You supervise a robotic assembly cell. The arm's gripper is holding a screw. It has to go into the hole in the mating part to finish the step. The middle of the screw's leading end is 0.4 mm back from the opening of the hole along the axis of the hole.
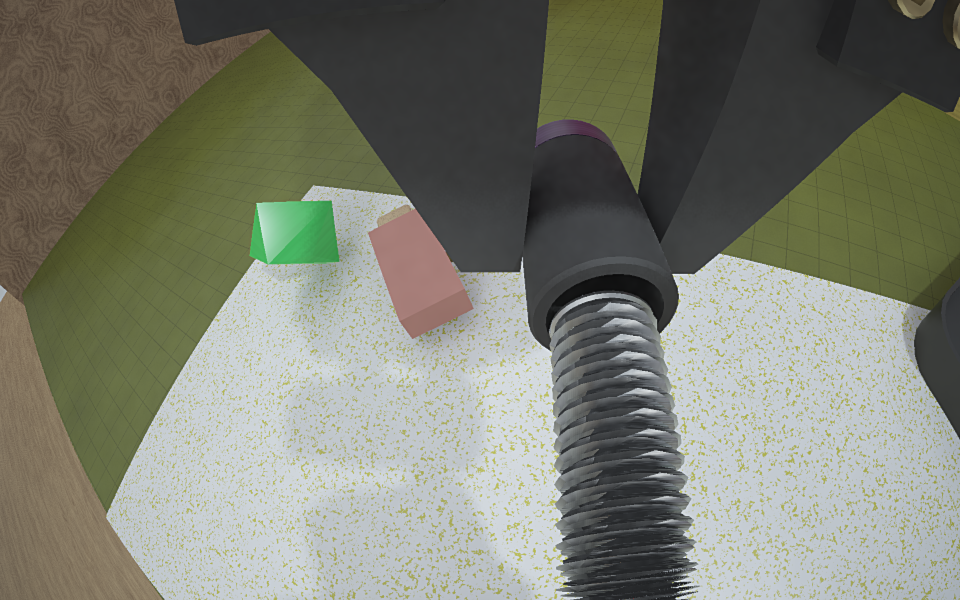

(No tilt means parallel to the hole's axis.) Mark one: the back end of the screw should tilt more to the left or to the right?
right
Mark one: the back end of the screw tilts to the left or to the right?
left
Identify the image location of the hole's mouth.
(605, 317)
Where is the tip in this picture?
(602, 324)
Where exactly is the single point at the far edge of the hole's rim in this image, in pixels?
(612, 351)
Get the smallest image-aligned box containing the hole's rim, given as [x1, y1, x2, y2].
[545, 274, 663, 353]
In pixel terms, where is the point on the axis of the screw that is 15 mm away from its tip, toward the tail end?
(621, 482)
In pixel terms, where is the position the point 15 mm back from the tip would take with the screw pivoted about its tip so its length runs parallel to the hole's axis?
(632, 480)
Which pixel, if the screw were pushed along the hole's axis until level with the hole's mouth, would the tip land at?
(601, 320)
